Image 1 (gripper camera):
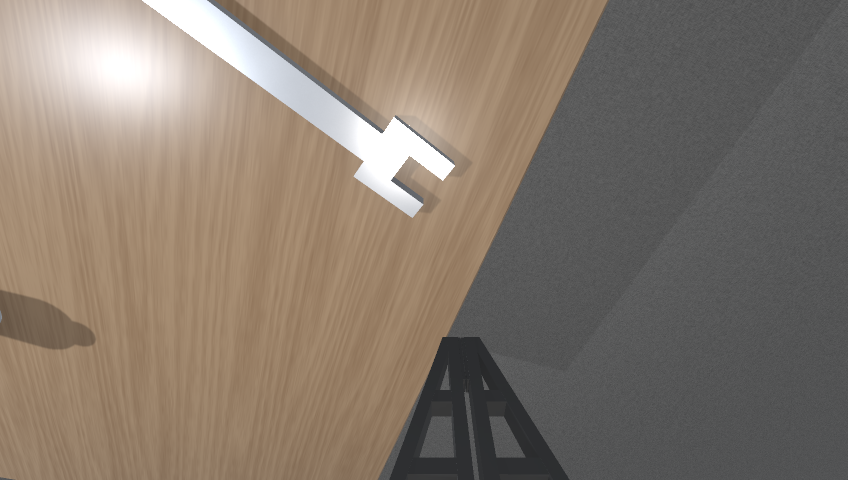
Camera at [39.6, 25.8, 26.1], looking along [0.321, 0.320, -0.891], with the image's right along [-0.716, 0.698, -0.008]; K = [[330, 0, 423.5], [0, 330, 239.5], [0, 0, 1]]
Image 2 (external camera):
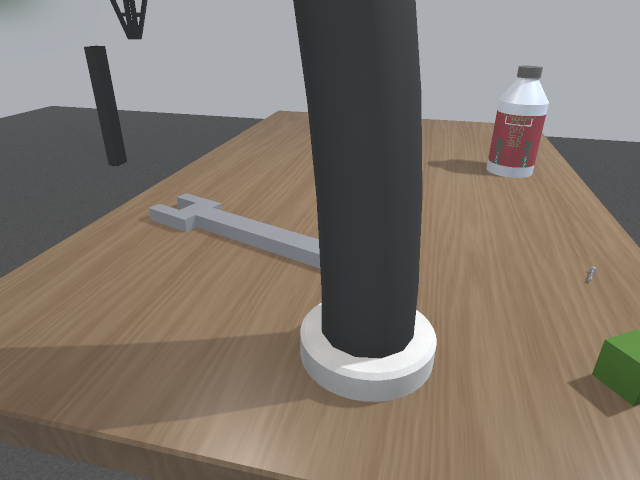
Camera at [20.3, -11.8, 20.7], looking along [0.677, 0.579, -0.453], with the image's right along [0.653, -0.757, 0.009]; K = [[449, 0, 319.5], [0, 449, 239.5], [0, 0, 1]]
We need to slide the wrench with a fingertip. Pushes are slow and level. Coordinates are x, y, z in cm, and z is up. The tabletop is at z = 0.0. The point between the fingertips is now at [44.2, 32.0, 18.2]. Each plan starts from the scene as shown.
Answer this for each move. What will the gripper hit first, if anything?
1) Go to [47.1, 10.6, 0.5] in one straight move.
The wrench
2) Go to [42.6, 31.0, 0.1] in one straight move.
The wrench
